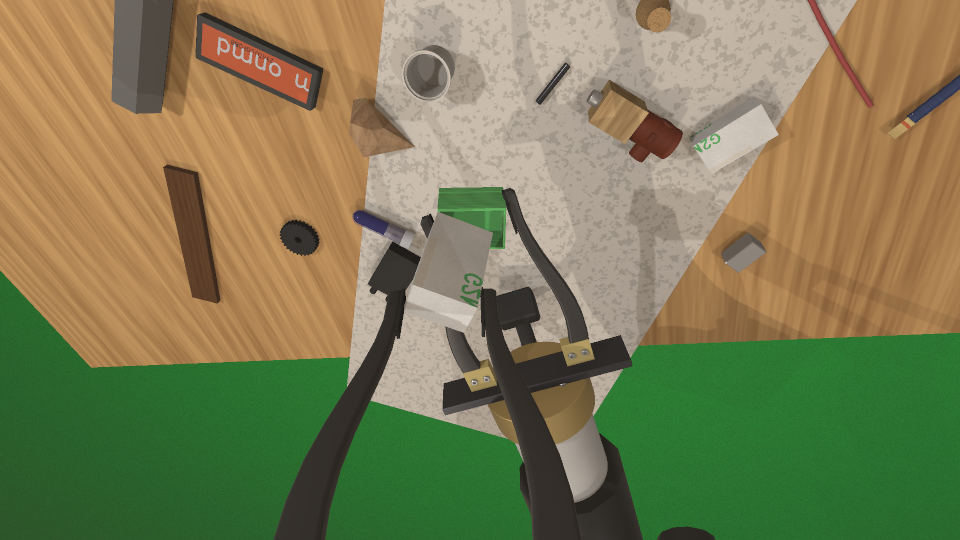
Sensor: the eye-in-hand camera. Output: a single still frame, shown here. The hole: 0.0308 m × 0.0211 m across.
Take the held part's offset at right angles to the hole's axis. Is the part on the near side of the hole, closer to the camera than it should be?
Yes

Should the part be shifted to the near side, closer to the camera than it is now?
No

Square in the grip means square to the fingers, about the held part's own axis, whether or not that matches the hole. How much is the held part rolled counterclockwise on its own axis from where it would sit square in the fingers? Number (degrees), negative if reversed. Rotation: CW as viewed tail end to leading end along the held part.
-20.0

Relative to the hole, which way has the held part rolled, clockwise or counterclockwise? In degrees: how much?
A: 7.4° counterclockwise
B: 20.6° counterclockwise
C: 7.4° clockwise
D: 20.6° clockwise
D

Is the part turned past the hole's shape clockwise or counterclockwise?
clockwise

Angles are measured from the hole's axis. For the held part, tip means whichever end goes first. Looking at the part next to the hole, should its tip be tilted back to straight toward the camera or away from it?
Its tip should be tilted back away from the camera.

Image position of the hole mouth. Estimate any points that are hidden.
x=472, y=229

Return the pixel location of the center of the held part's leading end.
x=459, y=235

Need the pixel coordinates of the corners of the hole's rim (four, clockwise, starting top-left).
x=439, y=211, x=503, y=210, x=502, y=247, x=442, y=248

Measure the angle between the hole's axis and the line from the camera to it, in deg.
30.7°

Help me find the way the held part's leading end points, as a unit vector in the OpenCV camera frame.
[0.15, -0.67, 0.72]

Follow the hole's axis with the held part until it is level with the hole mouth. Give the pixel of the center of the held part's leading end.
x=459, y=216

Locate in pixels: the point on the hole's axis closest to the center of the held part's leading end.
x=472, y=249
